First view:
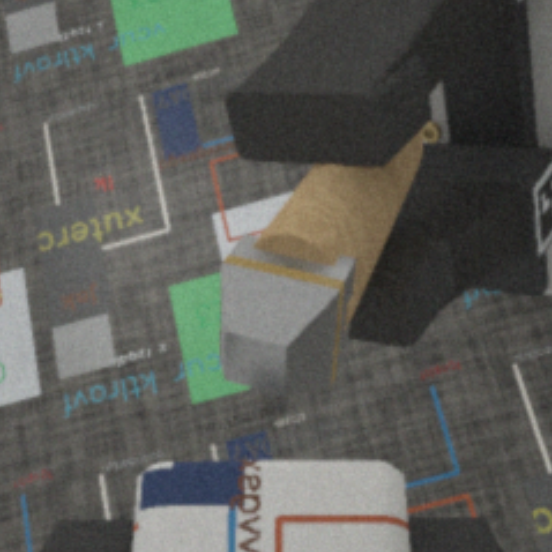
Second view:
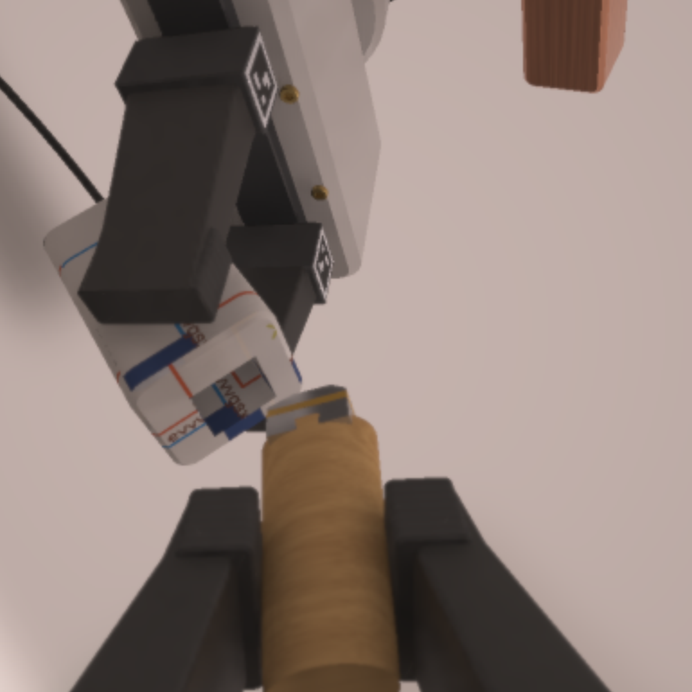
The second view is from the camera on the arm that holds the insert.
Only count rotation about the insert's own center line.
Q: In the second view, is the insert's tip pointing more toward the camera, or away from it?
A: away
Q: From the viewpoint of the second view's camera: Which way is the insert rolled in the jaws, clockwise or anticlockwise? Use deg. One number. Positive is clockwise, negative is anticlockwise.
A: -15
